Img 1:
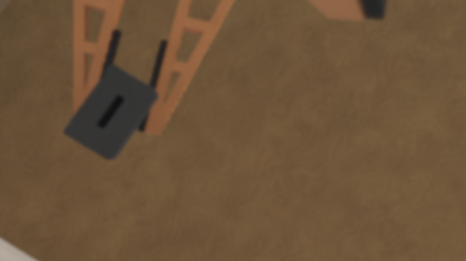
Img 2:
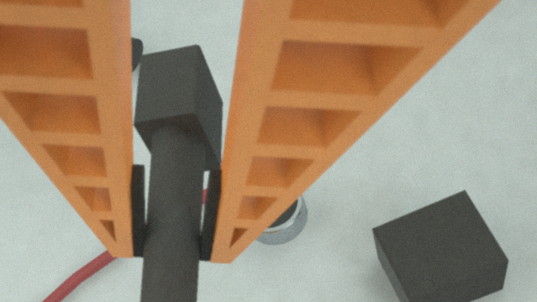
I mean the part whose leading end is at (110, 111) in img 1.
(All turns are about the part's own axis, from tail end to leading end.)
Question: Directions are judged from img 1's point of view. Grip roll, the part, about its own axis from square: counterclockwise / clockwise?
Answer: clockwise
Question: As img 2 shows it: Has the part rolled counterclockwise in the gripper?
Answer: yes
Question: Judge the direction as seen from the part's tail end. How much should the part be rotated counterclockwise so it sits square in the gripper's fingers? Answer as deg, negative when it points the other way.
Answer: -19.8
